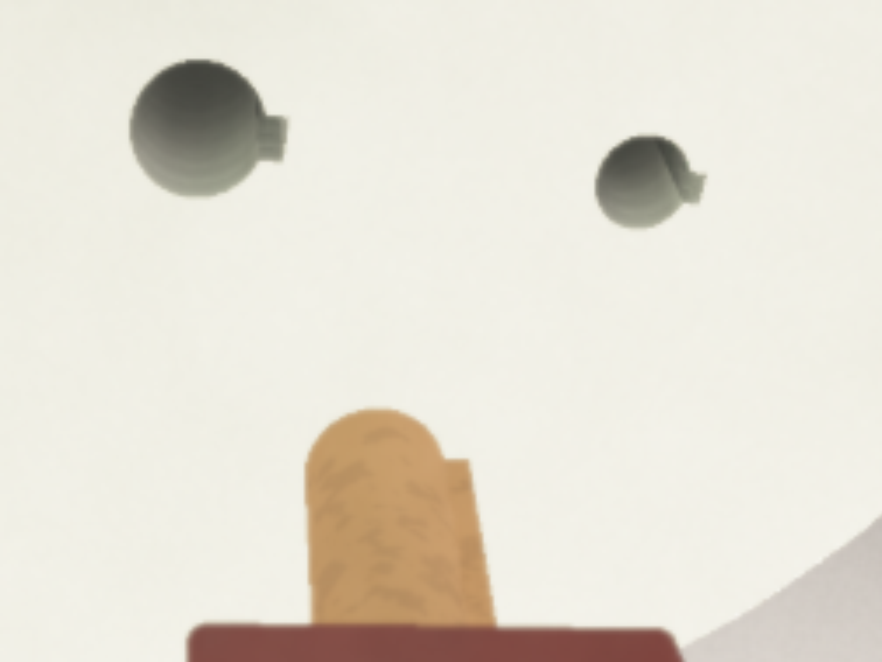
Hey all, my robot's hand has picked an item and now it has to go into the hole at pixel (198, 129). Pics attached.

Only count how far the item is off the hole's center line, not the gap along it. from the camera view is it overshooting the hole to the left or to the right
to the right

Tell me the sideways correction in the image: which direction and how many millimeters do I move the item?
Left, 10 mm

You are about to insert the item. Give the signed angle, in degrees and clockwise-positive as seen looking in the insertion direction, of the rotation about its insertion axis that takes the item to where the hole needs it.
+6°

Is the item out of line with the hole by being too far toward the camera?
No
